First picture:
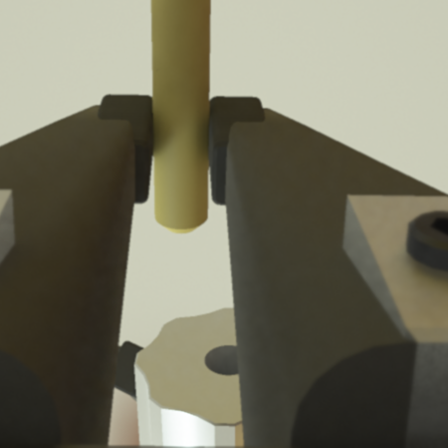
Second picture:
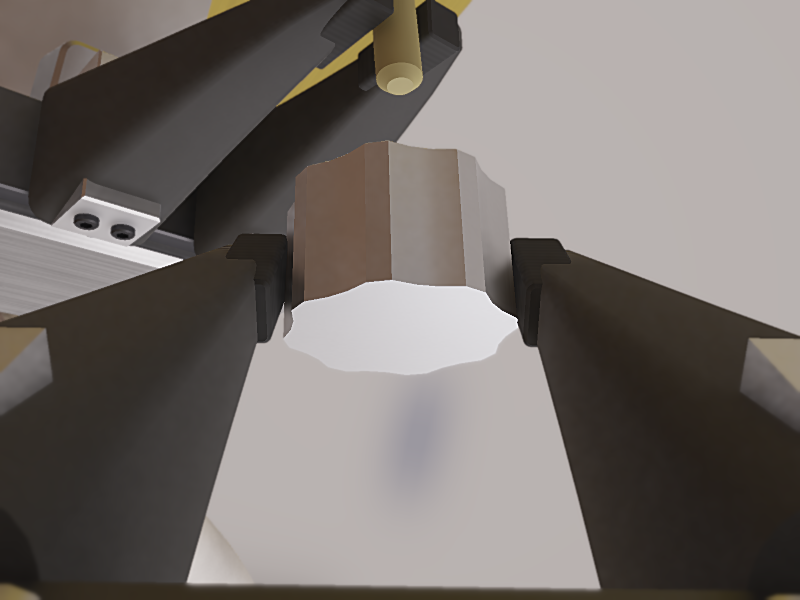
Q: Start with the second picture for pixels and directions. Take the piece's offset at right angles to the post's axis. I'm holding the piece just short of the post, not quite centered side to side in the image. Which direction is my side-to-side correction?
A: Rightward.
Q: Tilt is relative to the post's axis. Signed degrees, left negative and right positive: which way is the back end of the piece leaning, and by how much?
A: -3°
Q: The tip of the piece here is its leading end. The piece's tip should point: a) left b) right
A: a
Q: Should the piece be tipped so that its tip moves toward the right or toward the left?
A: Its tip should move toward the left.
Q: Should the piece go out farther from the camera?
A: Yes
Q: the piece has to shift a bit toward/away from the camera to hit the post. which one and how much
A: away, 9 mm
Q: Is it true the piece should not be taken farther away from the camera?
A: No
